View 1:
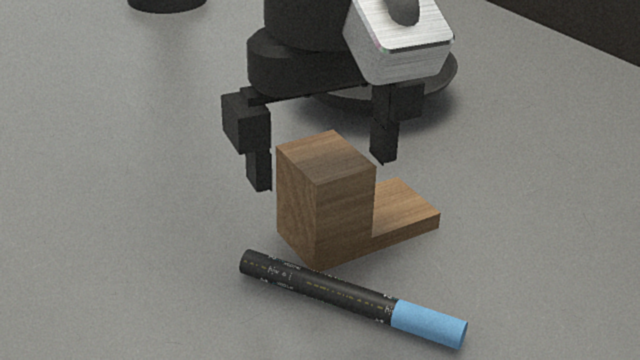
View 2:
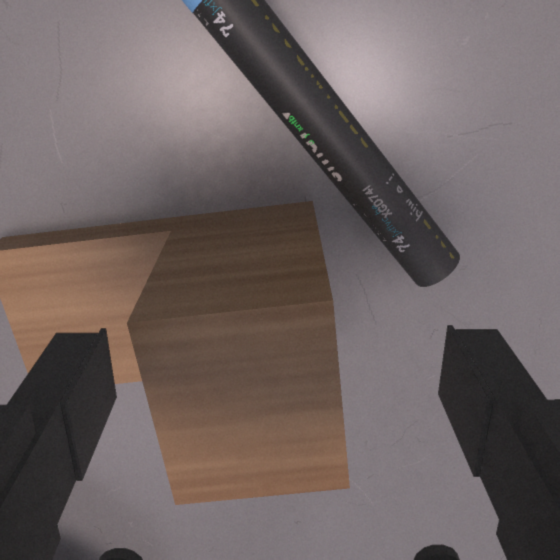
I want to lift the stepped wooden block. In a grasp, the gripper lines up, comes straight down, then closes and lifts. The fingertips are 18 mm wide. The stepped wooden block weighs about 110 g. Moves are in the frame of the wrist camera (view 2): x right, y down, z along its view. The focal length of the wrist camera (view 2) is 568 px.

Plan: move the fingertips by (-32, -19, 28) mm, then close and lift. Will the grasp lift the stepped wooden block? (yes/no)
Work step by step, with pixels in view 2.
Open fingertips: (21, 276) and (289, 274)
Their height above the table: 31 mm
Way in: a finger hits the stepped wooden block at (295, 309).
Answer: no

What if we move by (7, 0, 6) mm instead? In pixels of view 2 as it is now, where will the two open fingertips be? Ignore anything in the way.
(148, 359) and (463, 356)

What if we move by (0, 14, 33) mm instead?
(147, 395) and (407, 393)

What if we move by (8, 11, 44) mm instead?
(183, 378) and (426, 376)

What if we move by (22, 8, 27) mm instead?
(225, 378) and (495, 376)

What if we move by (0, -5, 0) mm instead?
(112, 338) and (442, 335)

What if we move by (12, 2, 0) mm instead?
(167, 373) and (497, 370)

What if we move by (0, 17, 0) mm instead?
(112, 444) and (442, 441)
